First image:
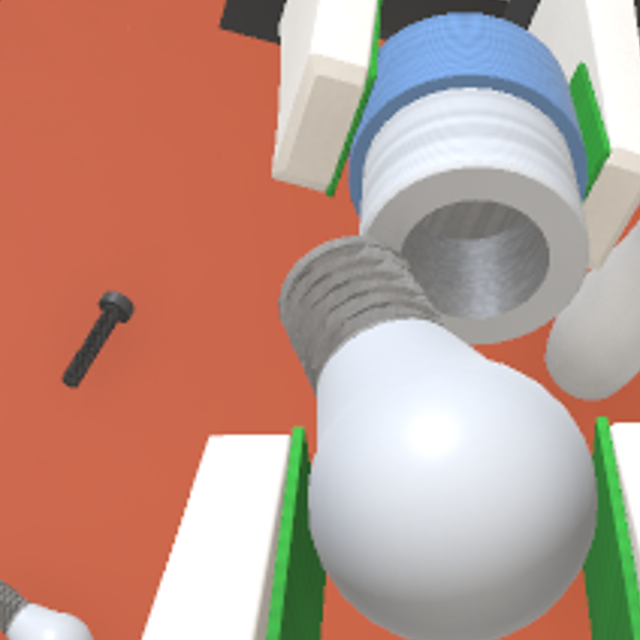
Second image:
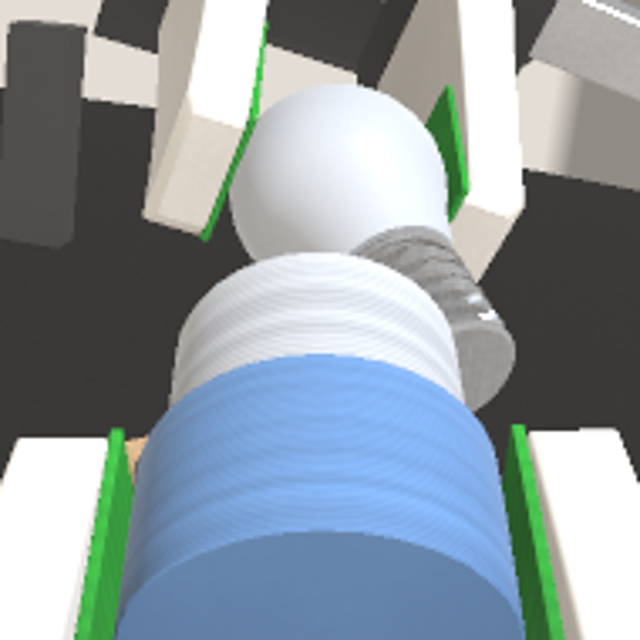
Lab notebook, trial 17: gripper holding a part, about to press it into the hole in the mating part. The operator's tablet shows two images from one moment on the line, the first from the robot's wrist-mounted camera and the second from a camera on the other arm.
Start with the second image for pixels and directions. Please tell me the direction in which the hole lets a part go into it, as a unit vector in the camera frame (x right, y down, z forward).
[-0.04, 0.64, -0.77]

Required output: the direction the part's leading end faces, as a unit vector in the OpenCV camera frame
[0.30, 0.69, -0.66]

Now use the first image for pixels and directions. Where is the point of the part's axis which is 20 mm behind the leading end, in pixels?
(427, 452)

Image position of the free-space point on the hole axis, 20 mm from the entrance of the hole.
(486, 430)

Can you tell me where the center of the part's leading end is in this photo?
(342, 289)

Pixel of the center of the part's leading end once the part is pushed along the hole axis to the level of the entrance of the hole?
(344, 267)

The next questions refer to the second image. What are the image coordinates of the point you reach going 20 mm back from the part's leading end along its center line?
(357, 224)

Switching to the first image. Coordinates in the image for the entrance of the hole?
(474, 261)

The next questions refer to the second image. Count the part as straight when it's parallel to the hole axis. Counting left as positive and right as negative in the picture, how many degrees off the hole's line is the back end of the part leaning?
19°

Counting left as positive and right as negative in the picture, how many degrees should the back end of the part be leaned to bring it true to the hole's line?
-19°

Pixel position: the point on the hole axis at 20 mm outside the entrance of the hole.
(313, 218)

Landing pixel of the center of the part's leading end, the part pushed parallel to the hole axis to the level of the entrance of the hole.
(455, 406)

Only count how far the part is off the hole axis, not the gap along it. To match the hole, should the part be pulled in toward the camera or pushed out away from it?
Pulled in

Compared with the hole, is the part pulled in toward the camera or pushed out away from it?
Pushed out

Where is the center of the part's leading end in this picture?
(451, 380)

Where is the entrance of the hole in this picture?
(316, 365)

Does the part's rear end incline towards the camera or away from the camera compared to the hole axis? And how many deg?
10° towards

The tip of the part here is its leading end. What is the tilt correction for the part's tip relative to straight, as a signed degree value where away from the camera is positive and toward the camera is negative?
-10°

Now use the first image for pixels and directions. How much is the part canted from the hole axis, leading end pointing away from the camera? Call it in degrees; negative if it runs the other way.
1

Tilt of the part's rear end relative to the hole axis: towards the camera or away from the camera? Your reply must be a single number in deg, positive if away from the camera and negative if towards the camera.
-1
